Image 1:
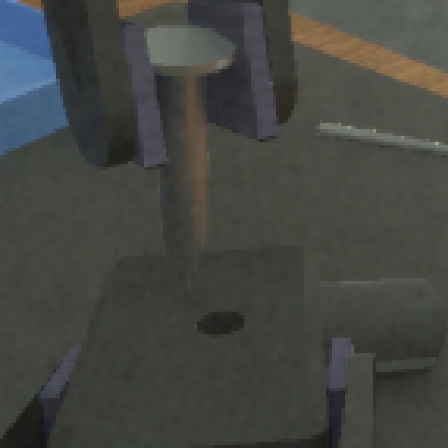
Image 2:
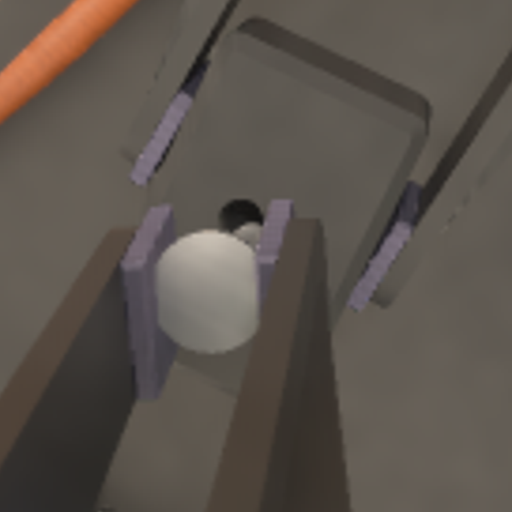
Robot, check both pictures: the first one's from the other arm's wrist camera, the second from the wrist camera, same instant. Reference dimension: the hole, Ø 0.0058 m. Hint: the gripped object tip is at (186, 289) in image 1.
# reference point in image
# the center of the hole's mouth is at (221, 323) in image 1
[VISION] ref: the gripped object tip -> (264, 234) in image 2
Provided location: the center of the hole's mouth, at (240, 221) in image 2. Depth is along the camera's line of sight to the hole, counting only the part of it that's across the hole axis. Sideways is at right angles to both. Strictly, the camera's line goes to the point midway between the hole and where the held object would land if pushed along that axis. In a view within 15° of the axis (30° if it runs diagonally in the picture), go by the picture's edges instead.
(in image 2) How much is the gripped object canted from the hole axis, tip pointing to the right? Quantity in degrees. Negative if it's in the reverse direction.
+5
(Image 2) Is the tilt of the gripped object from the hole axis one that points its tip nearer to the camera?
No
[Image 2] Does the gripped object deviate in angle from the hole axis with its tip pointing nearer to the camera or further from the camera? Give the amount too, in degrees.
Further, 6°
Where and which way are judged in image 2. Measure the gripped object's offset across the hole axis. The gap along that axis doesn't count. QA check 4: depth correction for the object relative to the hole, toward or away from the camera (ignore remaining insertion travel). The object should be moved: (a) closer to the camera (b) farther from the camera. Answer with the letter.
b
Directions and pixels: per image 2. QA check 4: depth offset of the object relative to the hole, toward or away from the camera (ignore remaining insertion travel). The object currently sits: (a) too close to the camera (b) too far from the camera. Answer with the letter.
a
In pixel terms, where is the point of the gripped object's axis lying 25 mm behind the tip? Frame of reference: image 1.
(180, 88)
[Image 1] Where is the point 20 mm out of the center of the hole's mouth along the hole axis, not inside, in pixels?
(206, 167)
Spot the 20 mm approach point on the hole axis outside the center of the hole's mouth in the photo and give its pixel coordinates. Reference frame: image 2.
(209, 276)
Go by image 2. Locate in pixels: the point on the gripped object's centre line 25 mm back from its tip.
(220, 281)
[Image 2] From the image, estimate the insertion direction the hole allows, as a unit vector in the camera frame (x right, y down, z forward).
[0.01, -0.11, 0.99]
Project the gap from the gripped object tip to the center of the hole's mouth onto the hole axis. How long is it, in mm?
5.7 mm
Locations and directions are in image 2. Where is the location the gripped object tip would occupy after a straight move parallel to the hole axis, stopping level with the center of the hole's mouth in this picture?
(271, 219)
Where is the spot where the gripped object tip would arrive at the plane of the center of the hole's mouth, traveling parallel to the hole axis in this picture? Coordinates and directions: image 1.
(191, 333)
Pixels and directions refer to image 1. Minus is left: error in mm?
-3.6 mm
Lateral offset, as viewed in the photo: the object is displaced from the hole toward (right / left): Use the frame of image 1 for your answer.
Left
